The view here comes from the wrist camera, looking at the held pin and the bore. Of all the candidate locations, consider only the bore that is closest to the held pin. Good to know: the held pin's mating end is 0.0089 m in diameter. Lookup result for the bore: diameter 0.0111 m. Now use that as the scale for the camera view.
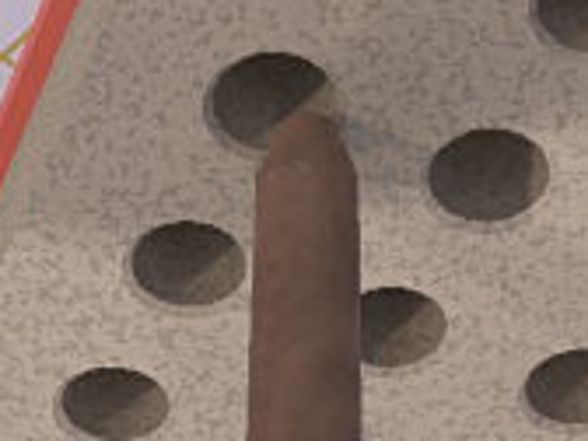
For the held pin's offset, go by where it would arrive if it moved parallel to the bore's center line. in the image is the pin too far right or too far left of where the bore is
too far right
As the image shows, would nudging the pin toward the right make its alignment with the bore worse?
Yes
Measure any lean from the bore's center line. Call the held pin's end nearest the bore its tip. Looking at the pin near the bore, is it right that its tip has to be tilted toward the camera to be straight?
No
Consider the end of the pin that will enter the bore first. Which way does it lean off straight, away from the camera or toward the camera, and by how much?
Toward the camera, 17.9°
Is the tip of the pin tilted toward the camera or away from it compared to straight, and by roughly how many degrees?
Toward the camera, 17.9°
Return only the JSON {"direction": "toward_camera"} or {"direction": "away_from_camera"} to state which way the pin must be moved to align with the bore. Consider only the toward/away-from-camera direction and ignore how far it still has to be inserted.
{"direction": "toward_camera"}
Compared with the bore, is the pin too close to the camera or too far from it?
Too far
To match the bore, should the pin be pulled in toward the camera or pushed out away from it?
Pulled in
